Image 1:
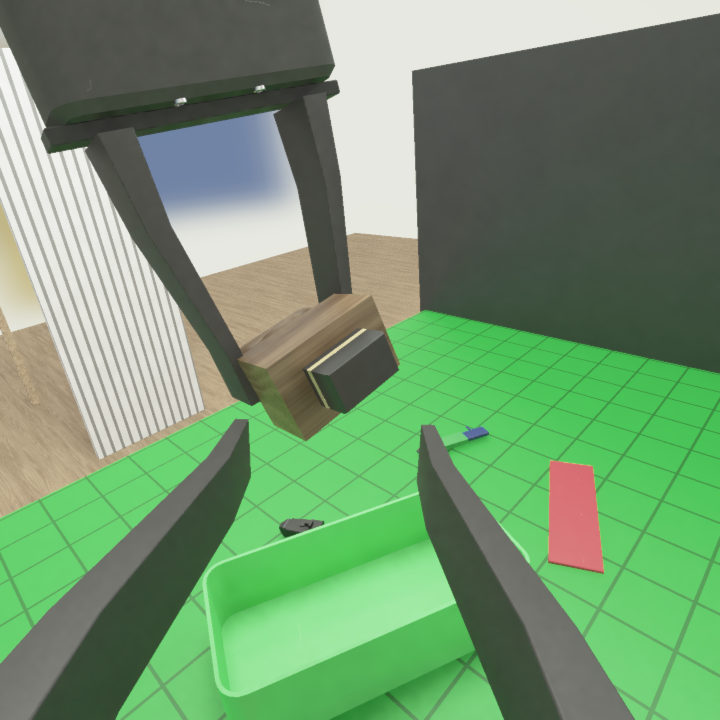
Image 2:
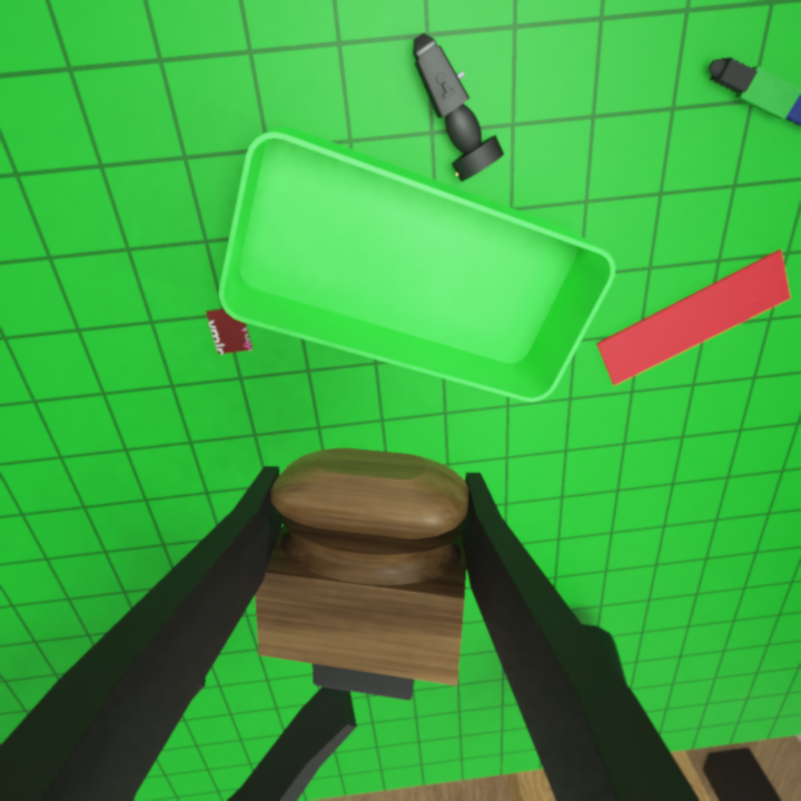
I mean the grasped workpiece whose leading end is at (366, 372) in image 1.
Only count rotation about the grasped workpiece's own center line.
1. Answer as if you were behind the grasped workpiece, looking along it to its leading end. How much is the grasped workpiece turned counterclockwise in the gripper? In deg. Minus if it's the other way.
-9

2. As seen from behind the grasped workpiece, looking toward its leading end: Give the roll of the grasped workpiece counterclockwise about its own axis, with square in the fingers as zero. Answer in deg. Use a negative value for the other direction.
-9

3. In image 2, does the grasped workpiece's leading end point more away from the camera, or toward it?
Away
